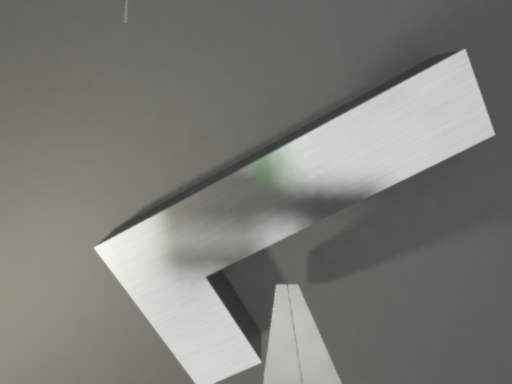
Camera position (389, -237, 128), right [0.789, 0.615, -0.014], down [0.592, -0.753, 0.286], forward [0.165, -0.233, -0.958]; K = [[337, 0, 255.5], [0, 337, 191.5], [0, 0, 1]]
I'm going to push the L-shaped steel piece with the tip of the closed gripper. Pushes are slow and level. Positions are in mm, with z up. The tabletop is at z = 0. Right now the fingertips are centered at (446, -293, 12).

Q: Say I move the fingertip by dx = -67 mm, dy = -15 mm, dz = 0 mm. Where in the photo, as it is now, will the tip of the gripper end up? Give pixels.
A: (122, 230)

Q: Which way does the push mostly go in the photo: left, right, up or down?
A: left

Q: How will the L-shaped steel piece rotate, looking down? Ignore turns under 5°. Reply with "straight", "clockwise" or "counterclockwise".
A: clockwise

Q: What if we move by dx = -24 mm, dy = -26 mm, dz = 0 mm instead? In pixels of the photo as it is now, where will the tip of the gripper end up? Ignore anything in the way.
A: (201, 311)

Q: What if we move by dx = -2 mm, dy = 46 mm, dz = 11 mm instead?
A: (372, 221)

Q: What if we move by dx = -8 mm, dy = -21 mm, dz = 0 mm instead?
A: (239, 323)
